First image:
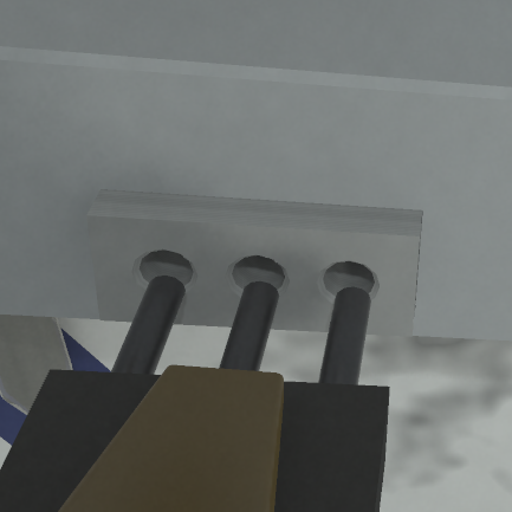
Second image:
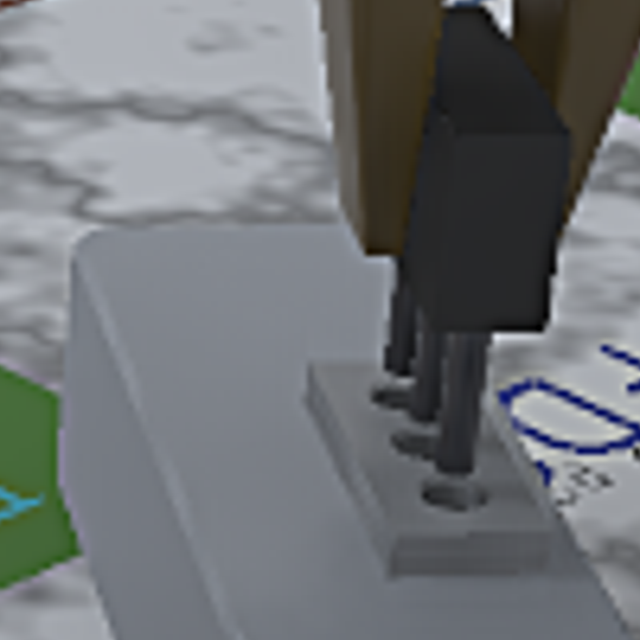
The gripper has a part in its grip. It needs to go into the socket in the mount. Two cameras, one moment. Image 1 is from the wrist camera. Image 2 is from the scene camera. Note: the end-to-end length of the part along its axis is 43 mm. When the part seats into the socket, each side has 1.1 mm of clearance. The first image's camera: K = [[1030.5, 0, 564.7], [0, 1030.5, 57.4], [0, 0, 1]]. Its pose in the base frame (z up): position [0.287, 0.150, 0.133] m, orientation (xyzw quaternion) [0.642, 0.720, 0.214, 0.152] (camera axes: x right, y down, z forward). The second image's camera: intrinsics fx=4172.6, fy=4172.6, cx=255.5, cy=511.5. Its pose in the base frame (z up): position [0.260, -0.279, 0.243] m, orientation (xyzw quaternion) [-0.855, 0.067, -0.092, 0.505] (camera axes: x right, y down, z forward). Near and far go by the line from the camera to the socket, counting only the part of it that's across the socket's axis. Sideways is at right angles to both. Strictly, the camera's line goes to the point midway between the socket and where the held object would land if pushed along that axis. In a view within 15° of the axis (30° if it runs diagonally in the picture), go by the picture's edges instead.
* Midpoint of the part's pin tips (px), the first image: [260, 294]
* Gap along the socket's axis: 2.9 mm
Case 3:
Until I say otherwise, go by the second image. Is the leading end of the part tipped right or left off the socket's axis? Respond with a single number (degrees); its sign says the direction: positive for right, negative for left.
0
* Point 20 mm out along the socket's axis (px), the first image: [223, 396]
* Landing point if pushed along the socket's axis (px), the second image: [425, 439]
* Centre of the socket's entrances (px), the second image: [426, 443]
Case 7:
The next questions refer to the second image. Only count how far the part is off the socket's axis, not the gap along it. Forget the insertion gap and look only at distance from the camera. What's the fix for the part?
Move it toward the camera.
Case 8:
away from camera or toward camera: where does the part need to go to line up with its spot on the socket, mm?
toward camera, 1.0 mm
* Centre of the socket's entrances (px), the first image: [257, 279]
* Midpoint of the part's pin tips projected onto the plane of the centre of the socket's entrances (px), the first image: [265, 279]
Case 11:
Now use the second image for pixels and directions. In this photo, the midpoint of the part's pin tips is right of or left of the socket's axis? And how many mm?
0.2 mm left
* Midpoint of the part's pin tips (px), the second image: [427, 416]
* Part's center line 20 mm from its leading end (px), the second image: [447, 258]
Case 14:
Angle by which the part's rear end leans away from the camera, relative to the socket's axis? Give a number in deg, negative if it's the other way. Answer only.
0
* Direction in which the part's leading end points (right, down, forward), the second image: [-0.09, 0.87, 0.48]
